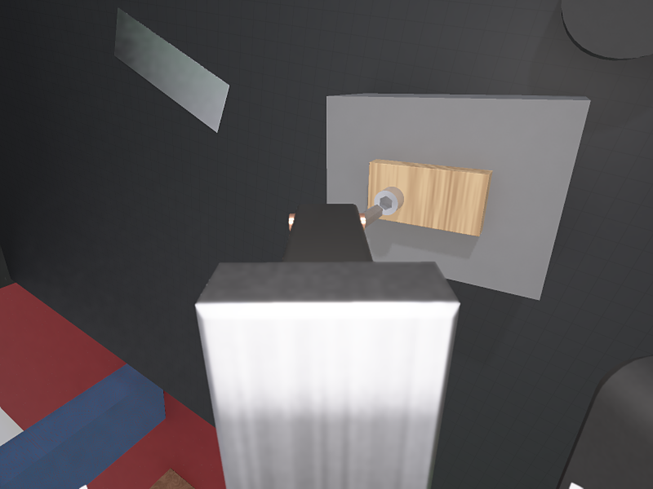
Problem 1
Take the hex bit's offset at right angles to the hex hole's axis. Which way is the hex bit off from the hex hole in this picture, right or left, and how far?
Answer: Left, 1 mm
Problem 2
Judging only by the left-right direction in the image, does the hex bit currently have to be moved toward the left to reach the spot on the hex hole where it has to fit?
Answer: No
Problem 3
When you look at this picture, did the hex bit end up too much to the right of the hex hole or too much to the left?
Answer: left
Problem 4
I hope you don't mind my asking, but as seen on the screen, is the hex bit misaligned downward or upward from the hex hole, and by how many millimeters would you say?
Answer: Downward, 2 mm
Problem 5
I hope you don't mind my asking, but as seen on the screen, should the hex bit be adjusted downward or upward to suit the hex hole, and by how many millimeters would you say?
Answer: Upward, 2 mm
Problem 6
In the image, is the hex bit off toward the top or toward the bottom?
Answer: Bottom
